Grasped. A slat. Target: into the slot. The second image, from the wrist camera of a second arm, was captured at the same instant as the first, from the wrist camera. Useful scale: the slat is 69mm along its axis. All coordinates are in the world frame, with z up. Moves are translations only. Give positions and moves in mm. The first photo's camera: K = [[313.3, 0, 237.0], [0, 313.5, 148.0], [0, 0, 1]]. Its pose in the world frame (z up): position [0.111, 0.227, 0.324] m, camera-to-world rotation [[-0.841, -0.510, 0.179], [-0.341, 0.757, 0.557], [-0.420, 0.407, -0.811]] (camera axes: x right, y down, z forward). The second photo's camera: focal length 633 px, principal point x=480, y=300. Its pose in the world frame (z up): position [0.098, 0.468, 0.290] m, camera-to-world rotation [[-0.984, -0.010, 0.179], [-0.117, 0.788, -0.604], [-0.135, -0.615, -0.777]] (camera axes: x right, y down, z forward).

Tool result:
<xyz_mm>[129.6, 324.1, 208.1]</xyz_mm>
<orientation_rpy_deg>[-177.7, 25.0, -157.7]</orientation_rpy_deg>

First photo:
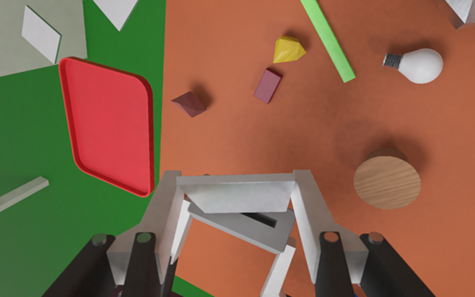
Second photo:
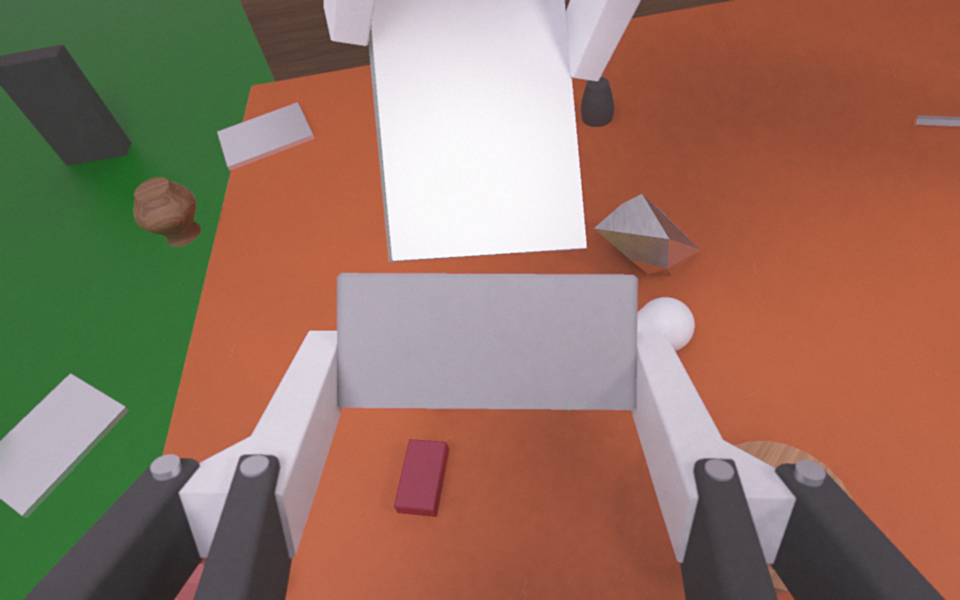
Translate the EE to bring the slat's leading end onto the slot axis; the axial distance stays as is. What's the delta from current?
[4.6, 0.7, 0.8]
